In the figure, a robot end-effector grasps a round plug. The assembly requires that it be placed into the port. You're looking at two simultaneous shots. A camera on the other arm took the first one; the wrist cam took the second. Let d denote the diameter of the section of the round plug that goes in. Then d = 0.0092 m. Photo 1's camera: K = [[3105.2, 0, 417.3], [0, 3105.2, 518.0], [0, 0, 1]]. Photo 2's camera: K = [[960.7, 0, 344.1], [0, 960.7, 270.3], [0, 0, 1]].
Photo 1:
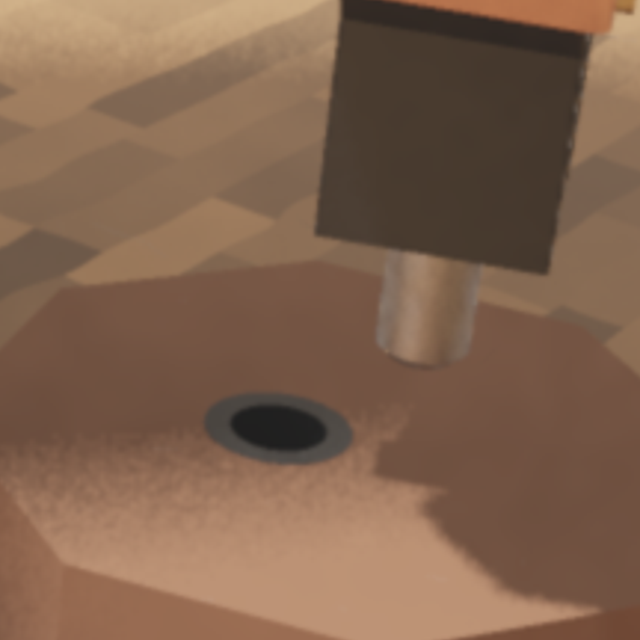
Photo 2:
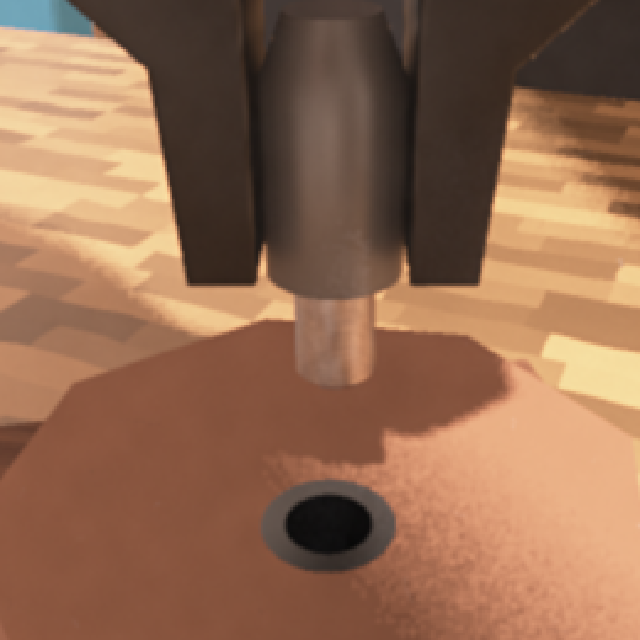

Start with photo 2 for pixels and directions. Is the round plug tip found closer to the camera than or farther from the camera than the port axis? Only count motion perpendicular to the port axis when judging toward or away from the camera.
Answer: Farther
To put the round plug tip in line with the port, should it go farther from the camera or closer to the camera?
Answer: Closer
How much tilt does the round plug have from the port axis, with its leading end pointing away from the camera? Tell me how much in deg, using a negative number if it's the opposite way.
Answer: 0
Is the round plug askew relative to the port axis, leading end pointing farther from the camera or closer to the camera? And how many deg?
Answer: 0°
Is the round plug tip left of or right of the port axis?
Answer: Right
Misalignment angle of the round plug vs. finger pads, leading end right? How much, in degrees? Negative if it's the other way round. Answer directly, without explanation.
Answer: 0
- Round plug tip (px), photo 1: (420, 354)
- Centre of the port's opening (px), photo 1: (278, 428)
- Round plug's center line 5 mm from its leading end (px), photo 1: (427, 308)
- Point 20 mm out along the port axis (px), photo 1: (301, 245)
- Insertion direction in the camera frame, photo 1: [-0.13, 0.86, 0.49]
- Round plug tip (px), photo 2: (335, 374)
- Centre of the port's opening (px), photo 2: (328, 523)
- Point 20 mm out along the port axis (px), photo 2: (327, 369)
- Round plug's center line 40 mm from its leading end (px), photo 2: (332, 30)
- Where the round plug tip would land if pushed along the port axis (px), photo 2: (336, 450)
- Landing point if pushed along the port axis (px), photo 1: (405, 453)
